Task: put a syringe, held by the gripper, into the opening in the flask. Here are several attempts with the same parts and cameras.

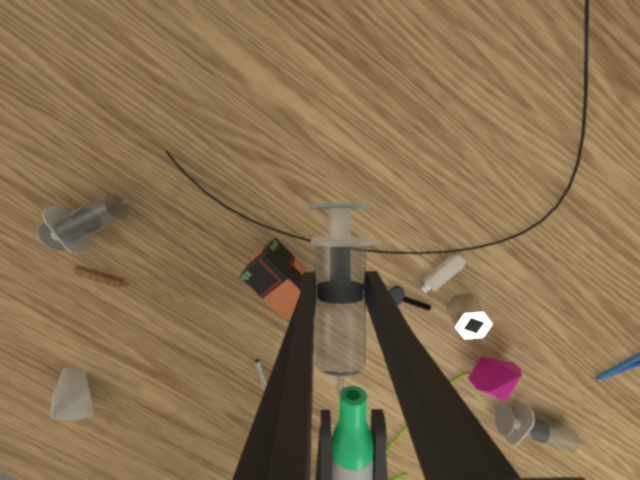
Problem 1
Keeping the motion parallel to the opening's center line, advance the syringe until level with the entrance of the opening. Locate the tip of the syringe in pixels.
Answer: (340, 394)

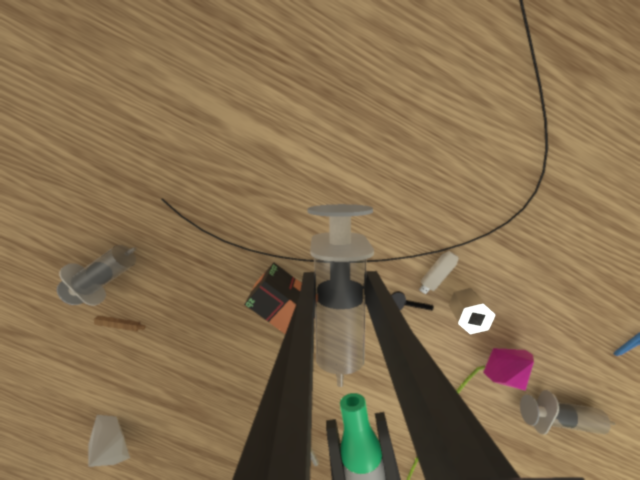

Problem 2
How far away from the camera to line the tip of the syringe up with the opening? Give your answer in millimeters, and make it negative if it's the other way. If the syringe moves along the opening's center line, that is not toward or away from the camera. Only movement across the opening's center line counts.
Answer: -1.2

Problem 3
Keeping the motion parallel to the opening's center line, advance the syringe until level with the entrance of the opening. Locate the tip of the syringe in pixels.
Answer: (343, 401)
